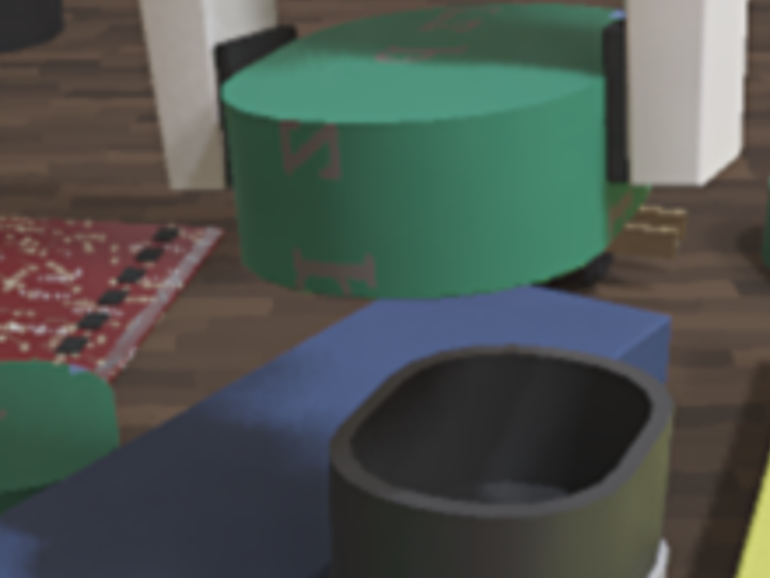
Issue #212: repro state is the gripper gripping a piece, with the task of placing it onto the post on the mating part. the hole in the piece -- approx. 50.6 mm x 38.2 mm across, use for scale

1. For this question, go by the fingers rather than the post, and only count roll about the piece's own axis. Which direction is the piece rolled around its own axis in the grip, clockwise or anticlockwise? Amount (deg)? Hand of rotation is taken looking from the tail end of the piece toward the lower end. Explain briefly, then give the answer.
Across its lower end, its midline runs from [284, 211] to [627, 225]
Square in the fingers, that would run from [285, 210] to [626, 226]
So it's rolled about 1° anticlockwise
Final answer: Anticlockwise, 1 degree

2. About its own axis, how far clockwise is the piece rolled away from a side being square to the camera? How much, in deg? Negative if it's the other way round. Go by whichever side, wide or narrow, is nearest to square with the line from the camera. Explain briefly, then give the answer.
Across its lower end, its midline runs from [284, 211] to [627, 225]
Square to the camera, that would run from [268, 231] to [632, 204]
So it's rolled about 21° clockwise
Final answer: 21

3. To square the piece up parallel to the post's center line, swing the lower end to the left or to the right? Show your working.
Lower end at [449, 218]
10 mm back along its center line: [444, 130]
If it were straight, that would be at [451, 130]
The difference has a component of 6.7 px to the left
At about 9.03 px/mm, that's 6.7 / 9.03 = 0.7 mm
Its tail end leans asin(0.7 / 10) = 4° that way, so its lower end points to the right
Final answer: Left

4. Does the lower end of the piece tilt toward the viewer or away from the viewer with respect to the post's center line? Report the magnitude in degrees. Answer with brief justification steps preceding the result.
If it were straight, the piece would be seen about 71° from end-on
It's seen about 73° from end-on
Its tail end leans 73 - 71 = 2° away from the viewer, so its lower end points toward the viewer
Final answer: Toward, 2 degrees

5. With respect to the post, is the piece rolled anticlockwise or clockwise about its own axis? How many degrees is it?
Anticlockwise, 1 degree
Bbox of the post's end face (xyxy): [329, 344, 671, 516]
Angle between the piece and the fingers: 6 degrees
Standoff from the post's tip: 25.0 mm
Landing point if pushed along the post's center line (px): [445, 419]
